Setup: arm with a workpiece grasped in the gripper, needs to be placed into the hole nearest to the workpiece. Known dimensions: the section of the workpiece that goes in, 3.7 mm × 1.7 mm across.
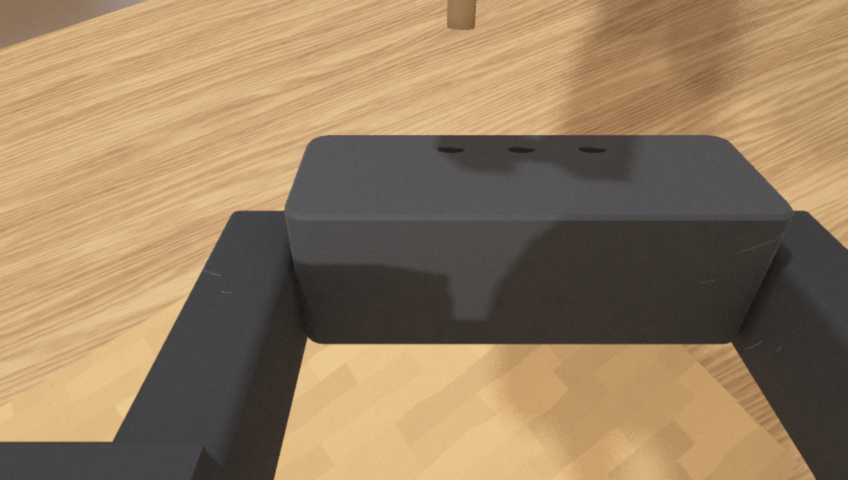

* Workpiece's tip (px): [460, 28]
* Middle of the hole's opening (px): [450, 149]
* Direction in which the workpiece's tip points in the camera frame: [0.00, 0.80, 0.60]
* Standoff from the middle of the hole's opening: 17.1 mm
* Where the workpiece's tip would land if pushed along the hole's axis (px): [456, 146]

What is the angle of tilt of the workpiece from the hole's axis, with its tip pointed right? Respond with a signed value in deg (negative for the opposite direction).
0

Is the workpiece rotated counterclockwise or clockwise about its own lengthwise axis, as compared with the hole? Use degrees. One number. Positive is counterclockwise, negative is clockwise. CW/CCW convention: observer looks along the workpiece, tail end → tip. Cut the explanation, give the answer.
-8

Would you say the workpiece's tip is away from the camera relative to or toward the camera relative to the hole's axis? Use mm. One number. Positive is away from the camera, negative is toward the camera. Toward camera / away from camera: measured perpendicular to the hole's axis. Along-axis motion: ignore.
0.9

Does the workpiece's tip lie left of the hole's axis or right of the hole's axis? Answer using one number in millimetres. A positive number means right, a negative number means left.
0.8
